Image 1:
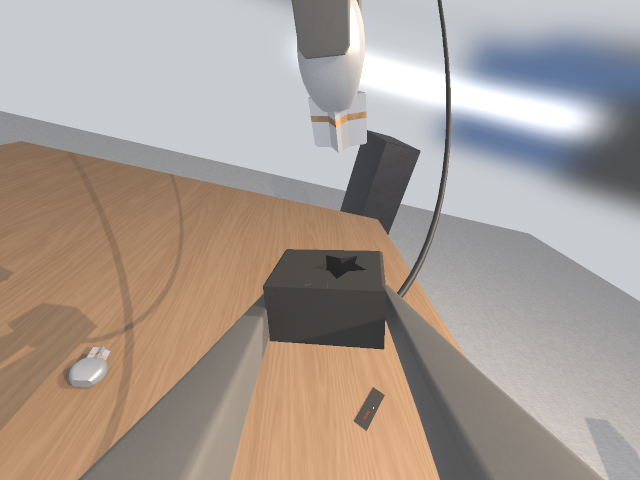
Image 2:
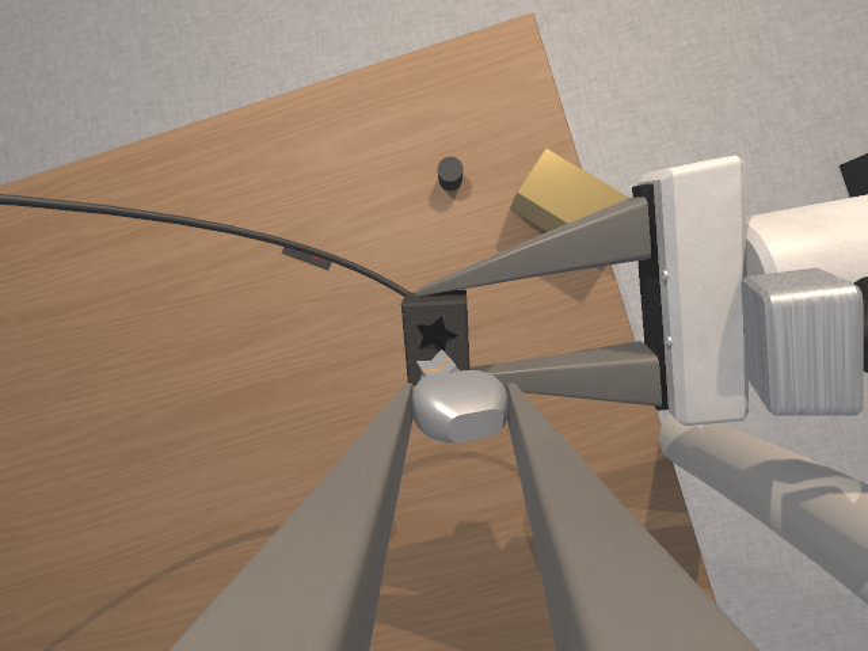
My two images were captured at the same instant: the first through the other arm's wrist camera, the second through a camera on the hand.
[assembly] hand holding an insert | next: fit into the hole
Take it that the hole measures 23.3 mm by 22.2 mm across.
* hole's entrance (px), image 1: [339, 265]
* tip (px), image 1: [341, 141]
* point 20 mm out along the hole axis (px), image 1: [338, 221]
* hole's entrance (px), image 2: [435, 336]
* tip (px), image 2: [434, 370]
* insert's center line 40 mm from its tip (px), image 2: [471, 419]
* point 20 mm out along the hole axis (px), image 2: [433, 349]
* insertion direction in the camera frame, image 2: [0.07, -0.27, 0.96]
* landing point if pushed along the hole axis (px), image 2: [439, 332]
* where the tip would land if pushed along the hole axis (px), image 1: [344, 267]
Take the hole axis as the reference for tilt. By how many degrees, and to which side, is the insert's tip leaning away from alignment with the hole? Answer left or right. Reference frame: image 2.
20 degrees, left
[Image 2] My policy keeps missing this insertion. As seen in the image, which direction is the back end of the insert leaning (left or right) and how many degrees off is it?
Right, 20 degrees
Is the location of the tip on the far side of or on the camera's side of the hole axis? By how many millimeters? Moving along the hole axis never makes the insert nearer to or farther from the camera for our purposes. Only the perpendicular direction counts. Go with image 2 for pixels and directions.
camera's side, 2.5 mm
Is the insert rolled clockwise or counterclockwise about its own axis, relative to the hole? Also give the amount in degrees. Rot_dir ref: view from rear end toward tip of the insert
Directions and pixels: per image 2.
clockwise, 2 deg
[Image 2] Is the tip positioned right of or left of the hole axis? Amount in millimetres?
right, 1.9 mm
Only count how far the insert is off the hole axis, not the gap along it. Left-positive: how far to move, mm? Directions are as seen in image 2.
1.9 mm
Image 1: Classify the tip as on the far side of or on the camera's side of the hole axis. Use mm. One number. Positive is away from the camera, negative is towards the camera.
-2.5
